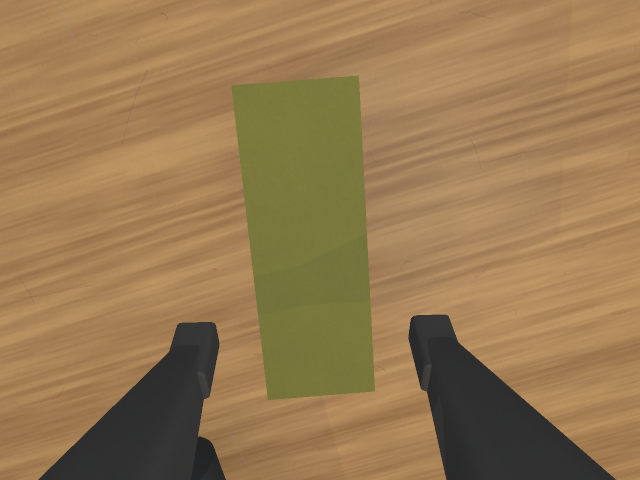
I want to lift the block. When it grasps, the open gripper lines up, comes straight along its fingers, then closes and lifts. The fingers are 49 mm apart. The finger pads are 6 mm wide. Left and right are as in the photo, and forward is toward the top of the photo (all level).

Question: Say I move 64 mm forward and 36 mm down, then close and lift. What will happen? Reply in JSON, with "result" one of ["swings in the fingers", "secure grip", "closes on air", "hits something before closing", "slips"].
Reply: {"result": "secure grip"}

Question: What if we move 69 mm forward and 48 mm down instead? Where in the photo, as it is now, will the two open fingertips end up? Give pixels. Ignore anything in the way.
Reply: (234, 66) and (388, 63)

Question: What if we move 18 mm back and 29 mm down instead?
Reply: (237, 344) and (387, 339)

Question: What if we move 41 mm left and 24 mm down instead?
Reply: (97, 299) and (259, 294)

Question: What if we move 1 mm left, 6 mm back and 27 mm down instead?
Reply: (231, 312) and (387, 307)

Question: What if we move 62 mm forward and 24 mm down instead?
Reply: (222, 83) and (401, 79)

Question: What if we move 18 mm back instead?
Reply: (221, 397) and (405, 390)
